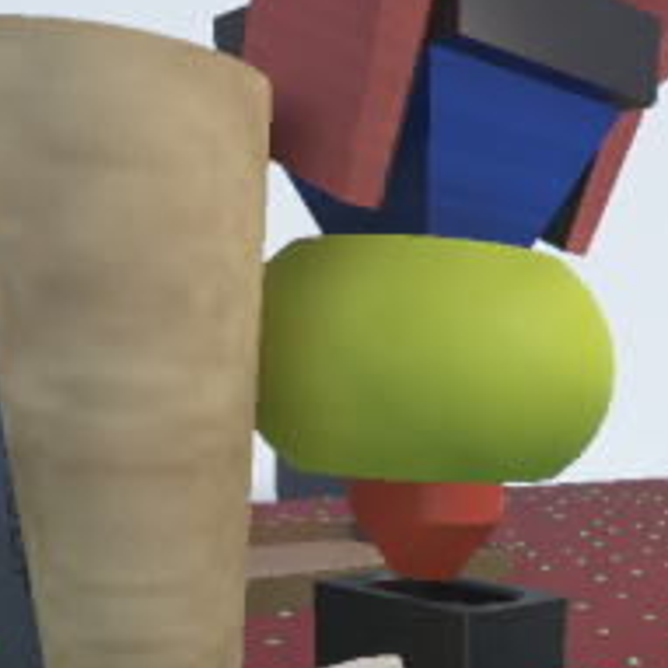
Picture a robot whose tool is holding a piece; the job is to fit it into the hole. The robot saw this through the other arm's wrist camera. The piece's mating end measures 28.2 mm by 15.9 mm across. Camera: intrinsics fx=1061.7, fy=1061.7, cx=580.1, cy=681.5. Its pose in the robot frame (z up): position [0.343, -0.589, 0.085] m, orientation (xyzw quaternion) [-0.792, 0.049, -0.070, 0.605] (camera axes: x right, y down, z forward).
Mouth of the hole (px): (440, 587)
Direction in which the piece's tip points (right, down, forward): [-0.05, 0.96, 0.26]
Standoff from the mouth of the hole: 3 mm
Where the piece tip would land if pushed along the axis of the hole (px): (423, 594)
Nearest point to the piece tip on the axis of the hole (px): (440, 568)
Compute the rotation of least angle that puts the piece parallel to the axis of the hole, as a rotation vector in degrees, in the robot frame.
[0, 0, 0]
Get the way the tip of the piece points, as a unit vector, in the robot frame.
[0.00, 0.00, -1.00]
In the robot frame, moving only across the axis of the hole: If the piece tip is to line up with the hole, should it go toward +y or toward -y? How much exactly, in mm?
Hard to tell from this view: somewhere between 4 mm -y and 10 mm +y. I'd look again from closer, or from another side.
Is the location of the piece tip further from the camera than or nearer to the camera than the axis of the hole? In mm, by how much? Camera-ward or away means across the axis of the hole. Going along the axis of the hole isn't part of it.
Hard to tell from this view: somewhere between 10 mm nearer and 4 mm further. A closer look or another angle would help.
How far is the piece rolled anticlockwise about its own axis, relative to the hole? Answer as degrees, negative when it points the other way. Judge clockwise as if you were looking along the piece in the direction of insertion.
-5.9
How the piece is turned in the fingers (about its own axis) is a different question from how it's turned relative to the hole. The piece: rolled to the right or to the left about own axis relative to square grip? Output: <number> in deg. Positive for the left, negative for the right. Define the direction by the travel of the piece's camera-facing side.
6.0
